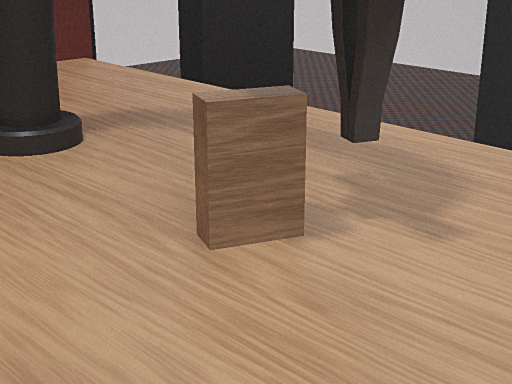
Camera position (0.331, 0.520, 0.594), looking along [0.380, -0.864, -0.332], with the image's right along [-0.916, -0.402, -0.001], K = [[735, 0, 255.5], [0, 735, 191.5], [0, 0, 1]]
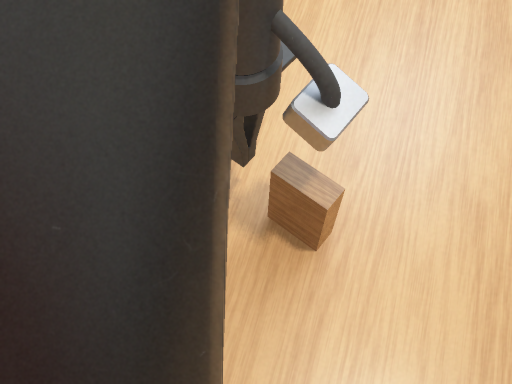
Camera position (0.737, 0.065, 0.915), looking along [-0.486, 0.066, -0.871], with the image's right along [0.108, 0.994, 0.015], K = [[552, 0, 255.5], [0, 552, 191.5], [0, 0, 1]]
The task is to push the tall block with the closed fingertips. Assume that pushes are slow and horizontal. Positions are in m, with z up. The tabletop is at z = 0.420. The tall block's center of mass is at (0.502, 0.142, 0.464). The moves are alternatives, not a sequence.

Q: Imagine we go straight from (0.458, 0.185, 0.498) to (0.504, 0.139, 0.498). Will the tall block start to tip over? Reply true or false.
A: true

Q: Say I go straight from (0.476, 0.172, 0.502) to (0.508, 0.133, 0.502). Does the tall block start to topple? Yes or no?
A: Yes
